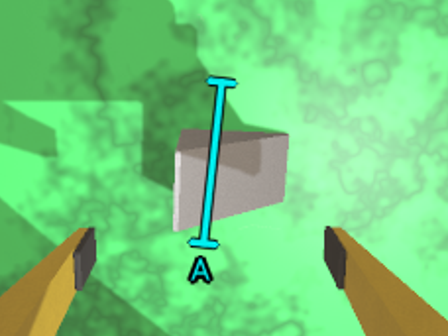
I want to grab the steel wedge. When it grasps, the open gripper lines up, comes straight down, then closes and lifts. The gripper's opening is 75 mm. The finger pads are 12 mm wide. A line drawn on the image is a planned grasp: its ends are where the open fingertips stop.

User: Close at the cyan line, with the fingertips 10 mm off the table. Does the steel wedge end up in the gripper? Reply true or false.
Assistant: true
